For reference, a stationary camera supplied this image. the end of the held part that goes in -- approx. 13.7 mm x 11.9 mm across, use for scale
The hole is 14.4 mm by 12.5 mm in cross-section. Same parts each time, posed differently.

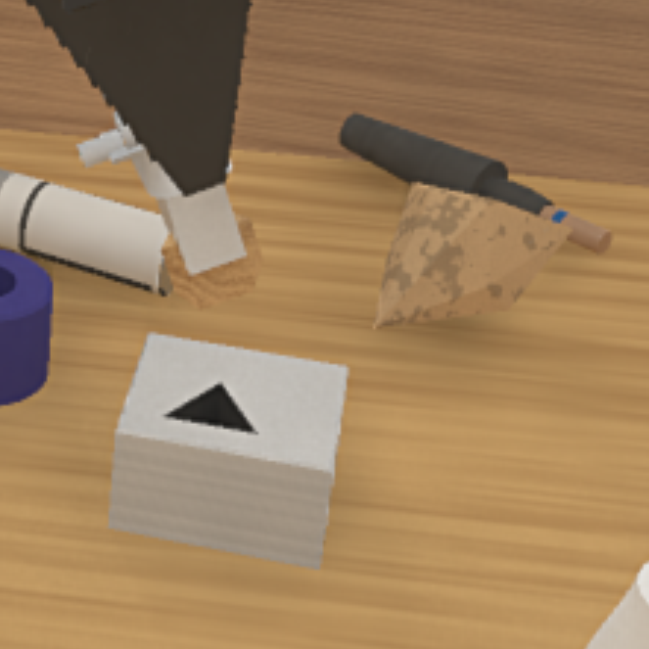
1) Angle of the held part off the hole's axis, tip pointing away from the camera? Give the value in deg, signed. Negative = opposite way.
5
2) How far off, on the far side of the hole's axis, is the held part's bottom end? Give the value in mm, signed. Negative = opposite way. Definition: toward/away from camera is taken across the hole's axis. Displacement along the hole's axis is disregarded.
1.8
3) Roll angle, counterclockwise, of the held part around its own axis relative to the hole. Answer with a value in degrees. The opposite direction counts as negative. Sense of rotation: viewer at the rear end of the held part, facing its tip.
22
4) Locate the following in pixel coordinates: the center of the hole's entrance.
(213, 410)
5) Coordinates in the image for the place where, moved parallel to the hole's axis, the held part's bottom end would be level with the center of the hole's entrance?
(210, 403)

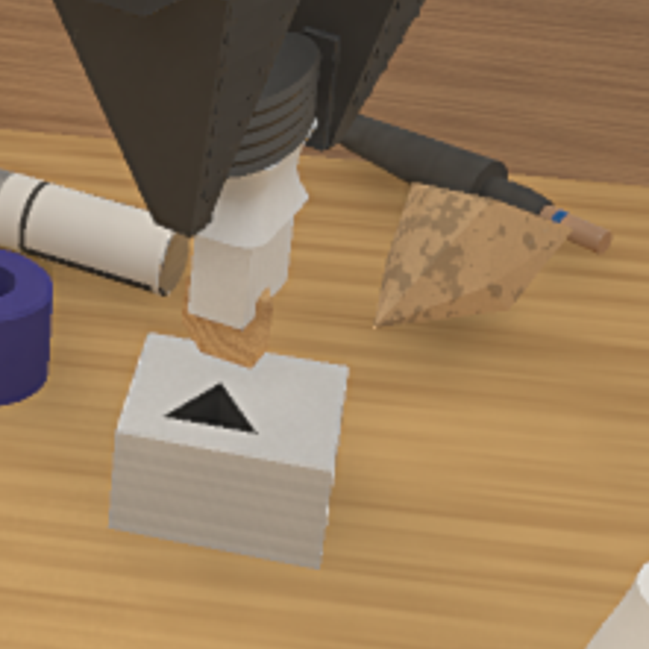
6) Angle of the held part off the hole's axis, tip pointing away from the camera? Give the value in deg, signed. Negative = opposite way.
0
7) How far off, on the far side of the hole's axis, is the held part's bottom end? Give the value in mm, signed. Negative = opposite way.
-0.2
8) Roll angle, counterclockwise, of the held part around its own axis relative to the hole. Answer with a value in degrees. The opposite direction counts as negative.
-16
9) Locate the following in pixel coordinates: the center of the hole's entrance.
(213, 410)
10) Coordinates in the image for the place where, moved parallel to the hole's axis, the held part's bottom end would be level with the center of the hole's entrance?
(225, 412)

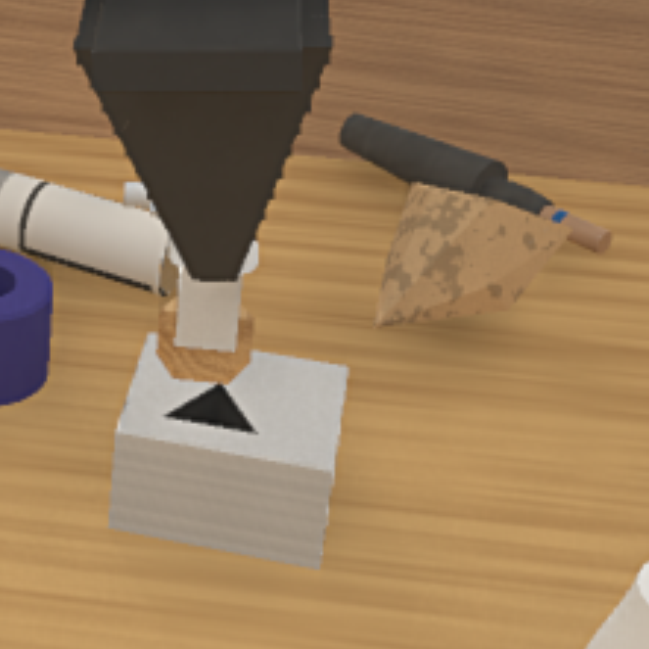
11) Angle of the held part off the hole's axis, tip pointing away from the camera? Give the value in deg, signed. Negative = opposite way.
2
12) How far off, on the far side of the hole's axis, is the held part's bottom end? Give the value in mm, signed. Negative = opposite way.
-2.2
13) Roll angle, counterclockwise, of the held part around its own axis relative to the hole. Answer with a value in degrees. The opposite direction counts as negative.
7
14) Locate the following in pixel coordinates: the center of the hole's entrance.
(213, 410)
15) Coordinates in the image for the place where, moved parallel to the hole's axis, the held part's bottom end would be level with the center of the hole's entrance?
(196, 416)

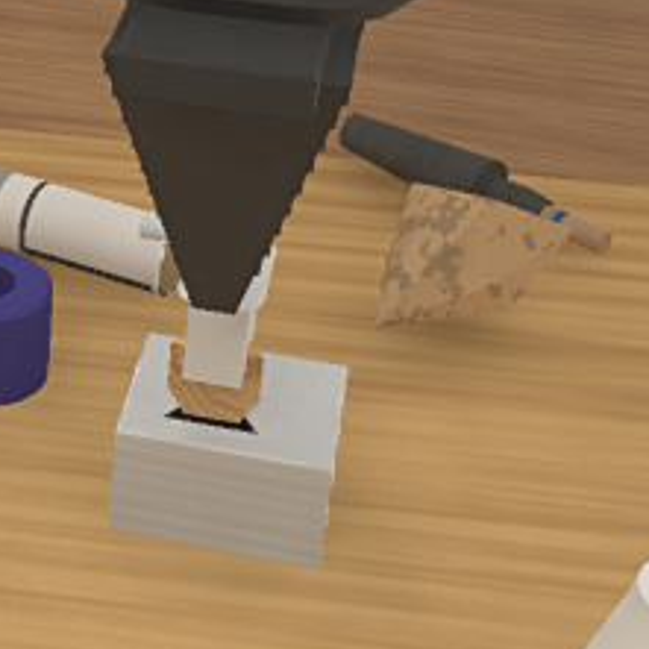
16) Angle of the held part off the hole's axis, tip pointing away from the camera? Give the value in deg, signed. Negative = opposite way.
0
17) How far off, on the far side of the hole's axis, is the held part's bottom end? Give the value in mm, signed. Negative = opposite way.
0.0
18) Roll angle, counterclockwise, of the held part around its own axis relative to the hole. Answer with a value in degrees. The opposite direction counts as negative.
0
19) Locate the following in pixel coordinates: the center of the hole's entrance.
(213, 410)
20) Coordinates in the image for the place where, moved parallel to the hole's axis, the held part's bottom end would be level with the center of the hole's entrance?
(213, 410)

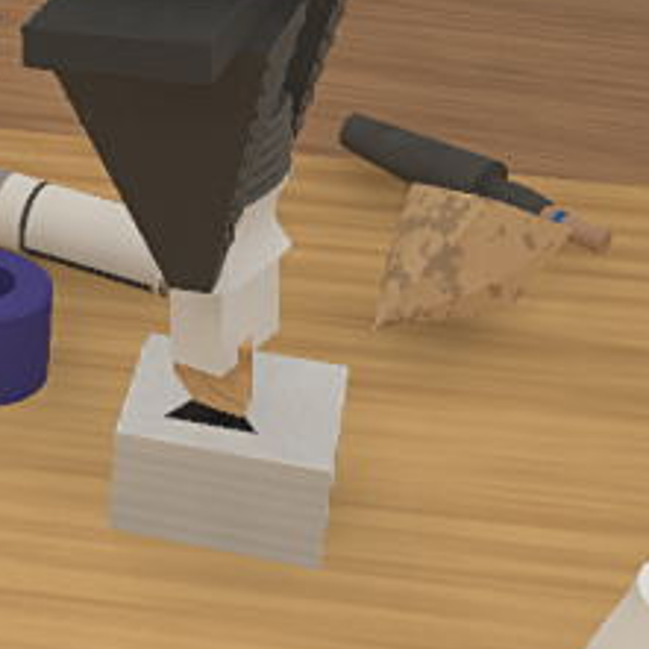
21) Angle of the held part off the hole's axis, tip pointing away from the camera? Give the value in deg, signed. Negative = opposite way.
-1
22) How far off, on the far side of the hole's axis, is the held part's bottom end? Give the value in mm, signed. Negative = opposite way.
0.0
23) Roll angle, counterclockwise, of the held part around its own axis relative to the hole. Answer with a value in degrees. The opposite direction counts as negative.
-23
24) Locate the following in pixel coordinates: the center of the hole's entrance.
(213, 410)
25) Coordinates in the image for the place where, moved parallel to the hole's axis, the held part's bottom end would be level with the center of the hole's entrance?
(224, 412)

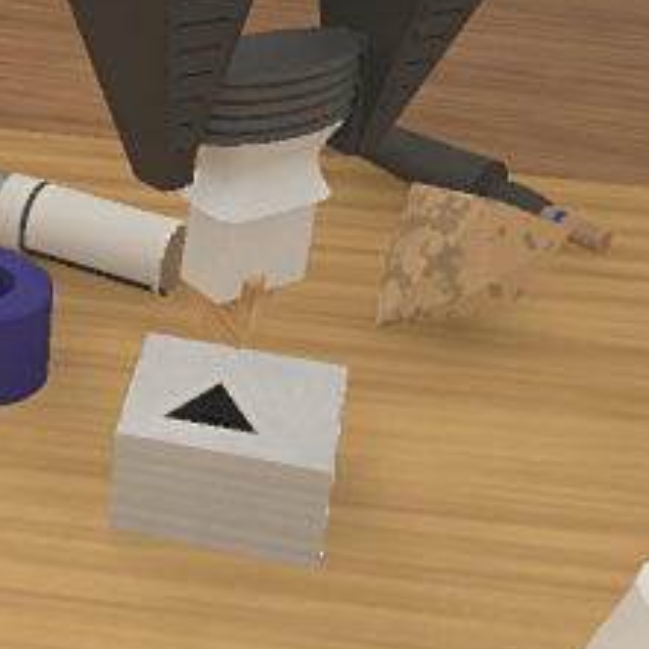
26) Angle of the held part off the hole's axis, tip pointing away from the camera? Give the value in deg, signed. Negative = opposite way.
0
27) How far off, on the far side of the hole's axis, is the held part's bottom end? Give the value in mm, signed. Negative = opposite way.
2.8
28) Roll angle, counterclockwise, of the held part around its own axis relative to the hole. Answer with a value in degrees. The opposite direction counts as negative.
-41
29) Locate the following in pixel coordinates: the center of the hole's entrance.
(213, 410)
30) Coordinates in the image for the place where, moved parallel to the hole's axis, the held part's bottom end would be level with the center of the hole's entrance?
(225, 401)

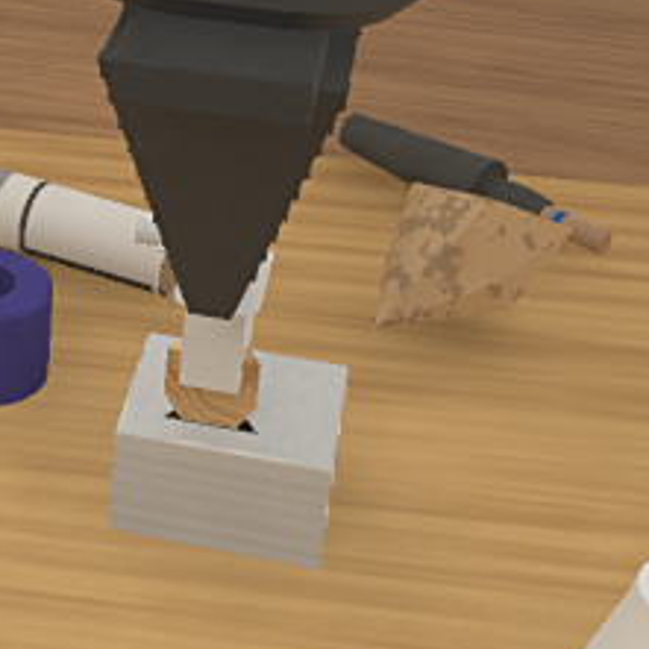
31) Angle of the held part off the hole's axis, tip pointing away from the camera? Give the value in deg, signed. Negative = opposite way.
0
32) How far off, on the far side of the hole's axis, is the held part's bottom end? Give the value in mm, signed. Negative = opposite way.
-1.7
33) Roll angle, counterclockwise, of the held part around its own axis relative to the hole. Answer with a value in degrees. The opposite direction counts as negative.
0
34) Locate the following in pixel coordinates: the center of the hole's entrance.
(213, 410)
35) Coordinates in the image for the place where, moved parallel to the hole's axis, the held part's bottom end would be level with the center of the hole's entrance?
(210, 416)

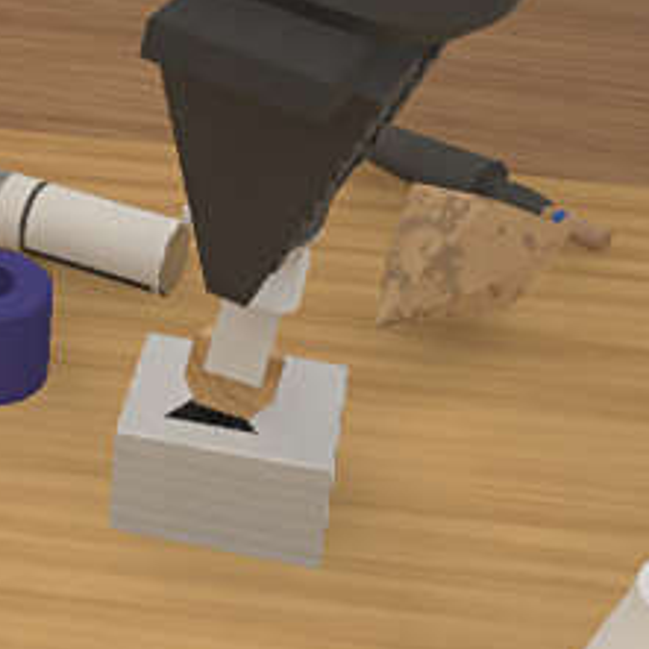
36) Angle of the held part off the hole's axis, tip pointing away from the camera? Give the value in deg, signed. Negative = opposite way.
1
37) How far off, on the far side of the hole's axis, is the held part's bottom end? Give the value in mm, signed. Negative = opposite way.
1.3
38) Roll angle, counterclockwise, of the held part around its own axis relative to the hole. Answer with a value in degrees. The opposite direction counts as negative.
-1
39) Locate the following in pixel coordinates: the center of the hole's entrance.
(213, 410)
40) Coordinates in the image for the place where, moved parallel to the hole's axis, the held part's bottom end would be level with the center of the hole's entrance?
(223, 407)
